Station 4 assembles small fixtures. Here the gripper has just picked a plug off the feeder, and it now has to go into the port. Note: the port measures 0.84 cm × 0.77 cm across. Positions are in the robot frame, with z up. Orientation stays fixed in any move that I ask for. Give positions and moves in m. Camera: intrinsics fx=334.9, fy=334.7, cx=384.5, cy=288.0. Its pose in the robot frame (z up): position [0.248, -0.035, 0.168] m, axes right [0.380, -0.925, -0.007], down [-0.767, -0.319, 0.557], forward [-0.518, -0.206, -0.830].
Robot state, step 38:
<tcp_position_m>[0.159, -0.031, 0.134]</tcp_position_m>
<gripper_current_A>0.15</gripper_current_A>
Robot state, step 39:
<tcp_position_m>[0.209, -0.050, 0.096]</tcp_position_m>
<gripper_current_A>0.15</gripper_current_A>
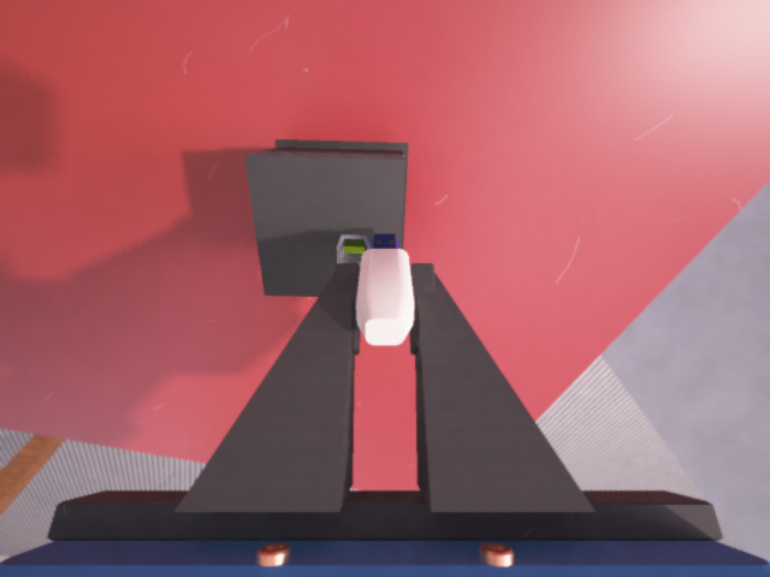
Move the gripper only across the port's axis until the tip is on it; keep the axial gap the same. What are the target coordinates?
[0.202, -0.043, 0.097]

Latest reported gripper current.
0.15 A
